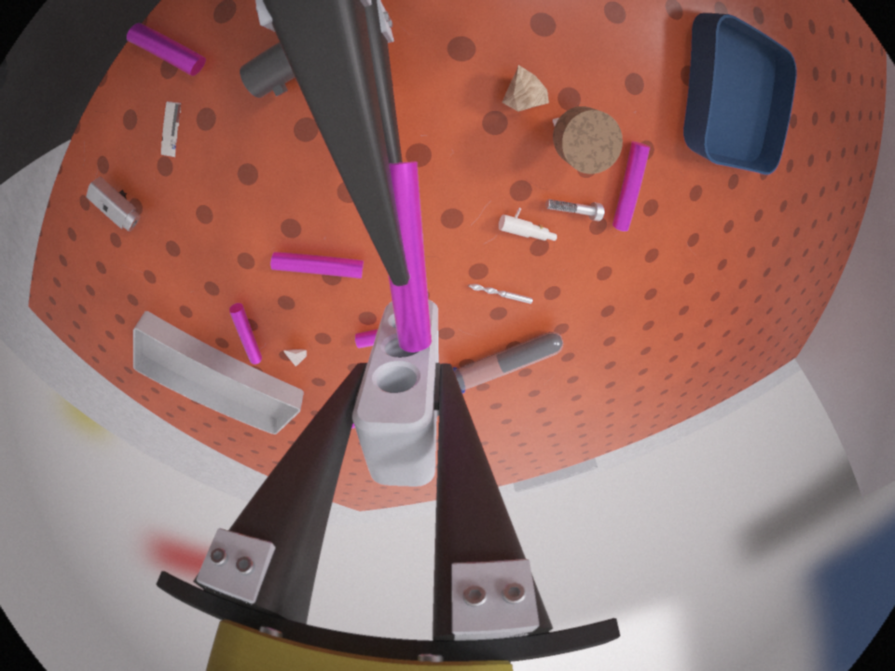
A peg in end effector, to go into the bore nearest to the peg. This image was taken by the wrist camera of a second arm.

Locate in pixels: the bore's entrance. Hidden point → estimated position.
[402, 344]

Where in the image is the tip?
[415, 342]

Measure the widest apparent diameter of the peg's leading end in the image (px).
33 px

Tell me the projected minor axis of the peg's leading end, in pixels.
19 px

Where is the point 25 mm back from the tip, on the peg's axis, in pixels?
[409, 292]

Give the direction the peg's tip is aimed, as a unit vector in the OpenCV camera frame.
[0.05, 0.83, 0.55]

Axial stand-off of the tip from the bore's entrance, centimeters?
0.2 cm

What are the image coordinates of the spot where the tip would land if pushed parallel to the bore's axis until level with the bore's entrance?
[415, 345]

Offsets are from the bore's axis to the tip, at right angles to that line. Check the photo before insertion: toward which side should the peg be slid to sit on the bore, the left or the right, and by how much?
The left, 6 mm

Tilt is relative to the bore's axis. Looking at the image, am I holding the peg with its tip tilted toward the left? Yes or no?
No

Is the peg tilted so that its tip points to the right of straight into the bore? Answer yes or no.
yes

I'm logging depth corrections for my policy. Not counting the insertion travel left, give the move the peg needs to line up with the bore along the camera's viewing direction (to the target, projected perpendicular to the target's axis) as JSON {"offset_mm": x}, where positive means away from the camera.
{"offset_mm": 2}

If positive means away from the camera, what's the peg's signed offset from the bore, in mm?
-2 mm

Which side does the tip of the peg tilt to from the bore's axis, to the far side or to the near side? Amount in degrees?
near side, 1 degree
